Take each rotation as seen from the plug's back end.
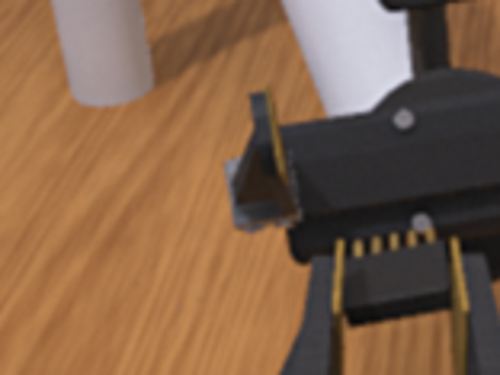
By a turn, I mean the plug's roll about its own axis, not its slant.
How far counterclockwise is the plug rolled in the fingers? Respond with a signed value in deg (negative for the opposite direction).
11
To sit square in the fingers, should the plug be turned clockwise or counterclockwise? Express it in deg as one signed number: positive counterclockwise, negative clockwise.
-11
